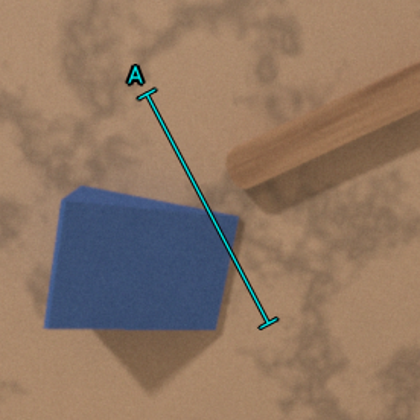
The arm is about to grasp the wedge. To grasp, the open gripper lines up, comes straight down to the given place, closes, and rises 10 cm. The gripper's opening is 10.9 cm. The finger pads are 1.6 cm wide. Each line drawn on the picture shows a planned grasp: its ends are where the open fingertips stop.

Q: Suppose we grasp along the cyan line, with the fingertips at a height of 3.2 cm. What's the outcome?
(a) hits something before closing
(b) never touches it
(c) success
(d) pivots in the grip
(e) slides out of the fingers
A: b
